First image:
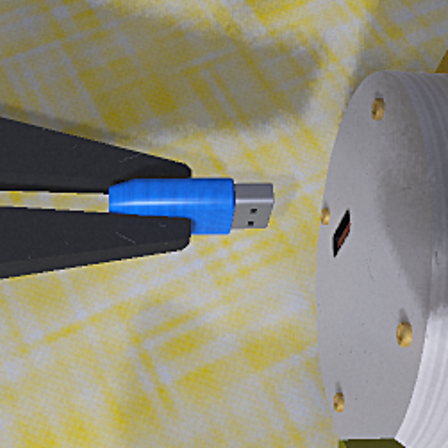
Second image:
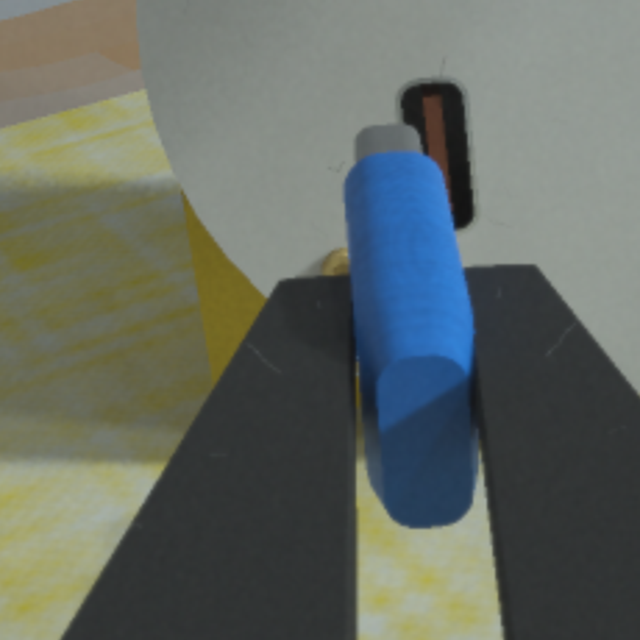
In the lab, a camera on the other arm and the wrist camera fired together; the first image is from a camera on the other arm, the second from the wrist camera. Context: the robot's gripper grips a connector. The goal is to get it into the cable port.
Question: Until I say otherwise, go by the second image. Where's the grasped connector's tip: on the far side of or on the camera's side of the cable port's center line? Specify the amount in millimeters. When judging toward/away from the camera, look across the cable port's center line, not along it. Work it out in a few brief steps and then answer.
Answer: The second image: tip at (390, 203), cable port at (438, 158)
The first image: tip at (269, 206), cable port at (341, 233)
Let g be the gap along the axis, d the offset away from the second image's camera, and s the offset to the right in the second image
s ≈ -4.7 mm
In the second image it looks 3.5 mm out along the axis: 0.38 g + 0.93 d + 0.03 s = 3.5
In the first image it looks 16.9 mm out along the axis: 0.97 g + 0.23 d - 0.11 s = 16.9
Solving: g = 17.7 mm, d = -3.3 mm
=> camera's side, 3.3 mm
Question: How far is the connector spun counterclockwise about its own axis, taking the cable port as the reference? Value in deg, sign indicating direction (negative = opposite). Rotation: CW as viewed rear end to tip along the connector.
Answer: -3
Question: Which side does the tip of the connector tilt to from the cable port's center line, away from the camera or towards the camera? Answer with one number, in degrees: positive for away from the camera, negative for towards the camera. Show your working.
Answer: If it were straight, the connector would be seen about 23° from end-on
It's seen about 26° from end-on
Its rear end leans 26 - 23 = 3° away from the camera, so its tip points towards the camera
=> -3
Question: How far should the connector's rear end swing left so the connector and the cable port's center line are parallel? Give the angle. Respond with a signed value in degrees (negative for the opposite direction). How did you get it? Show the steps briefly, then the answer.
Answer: Tip at (390, 203)
30 mm back along its center line: (417, 383)
If it were straight, that would be at (398, 367)
The difference has a component of 17.2 px right
At about 13.72 px/mm, that's 17.2 / 13.72 = 1.3 mm
Its rear end leans asin(1.3 / 30) = 2° that way, so its tip points left
=> 2
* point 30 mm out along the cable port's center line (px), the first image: (216, 227)
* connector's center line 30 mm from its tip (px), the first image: (143, 207)
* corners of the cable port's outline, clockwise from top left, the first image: (349, 206), (351, 229), (334, 259), (332, 237)
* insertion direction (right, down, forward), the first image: [1.00, 0.05, 0.00]
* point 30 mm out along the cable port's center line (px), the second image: (453, 293)
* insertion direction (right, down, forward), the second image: [-0.03, -0.38, 0.93]
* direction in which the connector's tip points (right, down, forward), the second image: [-0.08, -0.42, 0.90]
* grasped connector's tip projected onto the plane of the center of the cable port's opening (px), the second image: (387, 131)
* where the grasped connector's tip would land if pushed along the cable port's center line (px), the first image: (343, 210)
